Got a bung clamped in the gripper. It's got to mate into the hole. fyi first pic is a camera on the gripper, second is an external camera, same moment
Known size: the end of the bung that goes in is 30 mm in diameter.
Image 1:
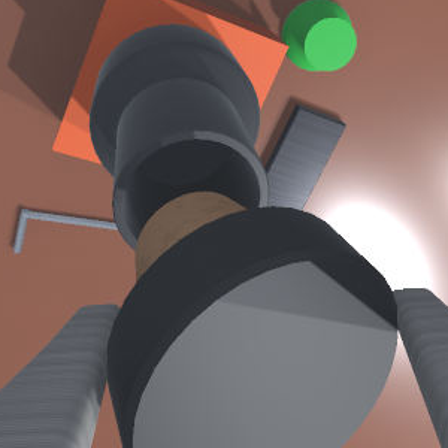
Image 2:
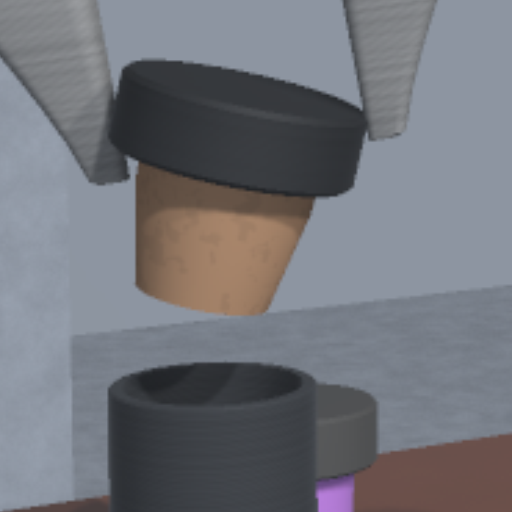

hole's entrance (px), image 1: [193, 202]
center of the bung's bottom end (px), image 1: [193, 244]
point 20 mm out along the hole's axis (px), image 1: [204, 256]
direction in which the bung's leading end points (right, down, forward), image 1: [-0.42, -0.29, 0.86]
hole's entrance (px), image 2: [213, 384]
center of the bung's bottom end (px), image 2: [202, 295]
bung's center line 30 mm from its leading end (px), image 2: [239, 127]
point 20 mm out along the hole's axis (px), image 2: [211, 270]
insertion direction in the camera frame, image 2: [-0.01, 0.99, 0.12]
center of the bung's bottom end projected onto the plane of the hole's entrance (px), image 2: [203, 384]
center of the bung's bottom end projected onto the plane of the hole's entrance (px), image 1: [185, 203]
